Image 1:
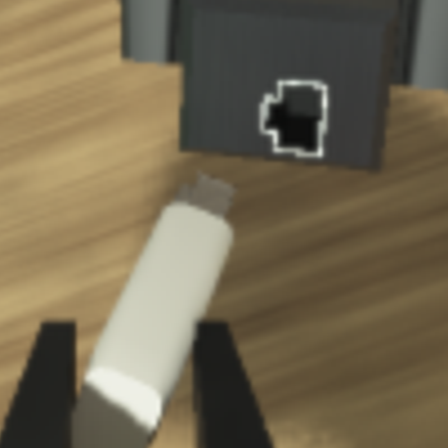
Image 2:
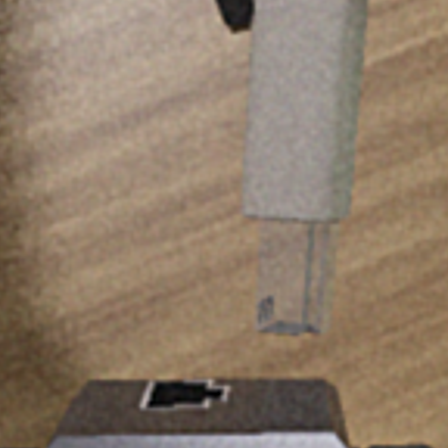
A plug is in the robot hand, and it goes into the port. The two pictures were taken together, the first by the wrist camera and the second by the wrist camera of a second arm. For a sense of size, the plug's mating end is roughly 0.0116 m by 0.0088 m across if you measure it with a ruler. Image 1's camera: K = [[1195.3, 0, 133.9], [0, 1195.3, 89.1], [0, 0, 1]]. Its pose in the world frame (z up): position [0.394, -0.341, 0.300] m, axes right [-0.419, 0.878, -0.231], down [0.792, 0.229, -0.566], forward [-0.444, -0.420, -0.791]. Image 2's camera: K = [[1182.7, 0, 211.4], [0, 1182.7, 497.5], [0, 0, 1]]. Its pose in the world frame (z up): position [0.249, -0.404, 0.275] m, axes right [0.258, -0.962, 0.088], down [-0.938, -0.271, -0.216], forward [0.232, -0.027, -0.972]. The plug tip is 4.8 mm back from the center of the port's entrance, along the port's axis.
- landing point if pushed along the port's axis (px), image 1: (212, 193)

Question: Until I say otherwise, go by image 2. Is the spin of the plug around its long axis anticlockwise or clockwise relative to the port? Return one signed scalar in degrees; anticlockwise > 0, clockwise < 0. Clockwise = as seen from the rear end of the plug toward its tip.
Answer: -16.1
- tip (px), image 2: (287, 328)
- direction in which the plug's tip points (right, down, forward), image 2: [-0.06, 0.95, 0.30]
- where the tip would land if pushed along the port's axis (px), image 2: (287, 362)

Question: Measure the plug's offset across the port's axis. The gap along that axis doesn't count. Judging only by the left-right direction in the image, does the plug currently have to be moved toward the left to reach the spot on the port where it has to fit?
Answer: Yes

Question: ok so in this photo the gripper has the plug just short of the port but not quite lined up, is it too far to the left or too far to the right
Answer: too far to the right
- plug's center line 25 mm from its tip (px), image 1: (172, 287)
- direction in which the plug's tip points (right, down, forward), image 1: [0.28, -0.43, 0.86]
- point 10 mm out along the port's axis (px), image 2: (175, 316)
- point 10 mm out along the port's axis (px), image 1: (294, 143)
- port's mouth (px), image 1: (299, 118)

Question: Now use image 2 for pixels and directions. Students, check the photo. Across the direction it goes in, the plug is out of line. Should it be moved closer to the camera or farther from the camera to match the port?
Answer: Closer

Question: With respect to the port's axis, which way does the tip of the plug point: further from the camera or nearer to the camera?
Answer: nearer

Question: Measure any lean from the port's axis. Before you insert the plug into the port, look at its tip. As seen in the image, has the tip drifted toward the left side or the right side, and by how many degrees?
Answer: The left side, 4.5 degrees

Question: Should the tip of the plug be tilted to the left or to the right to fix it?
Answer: The tip should be tilted to the right.
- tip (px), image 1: (208, 205)
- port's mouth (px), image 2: (177, 393)

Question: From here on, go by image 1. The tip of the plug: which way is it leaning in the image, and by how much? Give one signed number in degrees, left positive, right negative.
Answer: -3.8°

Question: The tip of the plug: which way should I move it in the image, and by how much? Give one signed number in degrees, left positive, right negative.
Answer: 3.8°
